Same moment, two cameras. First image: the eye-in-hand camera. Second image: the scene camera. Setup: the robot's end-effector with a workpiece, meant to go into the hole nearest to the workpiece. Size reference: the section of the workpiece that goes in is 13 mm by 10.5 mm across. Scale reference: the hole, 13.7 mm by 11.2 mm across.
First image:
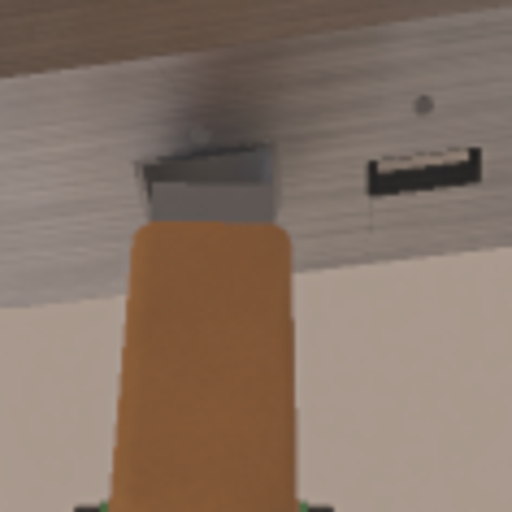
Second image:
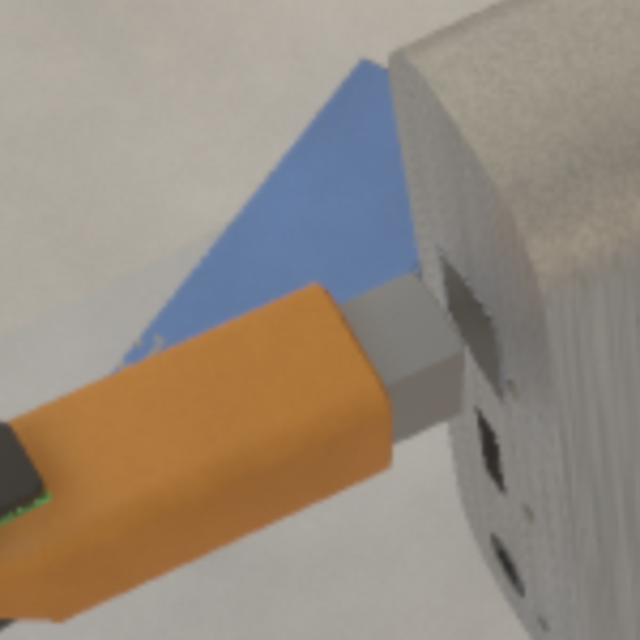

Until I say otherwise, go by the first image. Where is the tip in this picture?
(213, 222)
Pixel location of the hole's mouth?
(212, 200)
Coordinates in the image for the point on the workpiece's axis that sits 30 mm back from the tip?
(207, 426)
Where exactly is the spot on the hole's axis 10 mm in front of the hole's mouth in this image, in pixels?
(214, 260)
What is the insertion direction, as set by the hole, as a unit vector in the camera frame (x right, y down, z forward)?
[-0.02, -0.80, 0.60]
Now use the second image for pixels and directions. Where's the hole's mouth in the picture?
(472, 324)
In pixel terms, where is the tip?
(439, 337)
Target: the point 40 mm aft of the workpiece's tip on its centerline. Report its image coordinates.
(61, 510)
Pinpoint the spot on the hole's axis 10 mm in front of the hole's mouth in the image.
(380, 369)
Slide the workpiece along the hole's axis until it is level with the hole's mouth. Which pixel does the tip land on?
(470, 322)
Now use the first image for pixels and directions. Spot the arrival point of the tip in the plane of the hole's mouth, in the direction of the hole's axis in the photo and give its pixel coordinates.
(212, 202)
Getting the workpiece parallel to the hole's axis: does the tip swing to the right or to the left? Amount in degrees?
left, 3 degrees
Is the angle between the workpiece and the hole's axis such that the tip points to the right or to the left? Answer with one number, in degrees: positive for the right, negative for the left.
3
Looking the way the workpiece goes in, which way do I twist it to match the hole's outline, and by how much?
Counterclockwise, 8°
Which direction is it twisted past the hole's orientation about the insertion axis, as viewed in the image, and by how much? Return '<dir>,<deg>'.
clockwise,8
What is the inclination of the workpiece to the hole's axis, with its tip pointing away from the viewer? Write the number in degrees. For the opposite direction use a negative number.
0
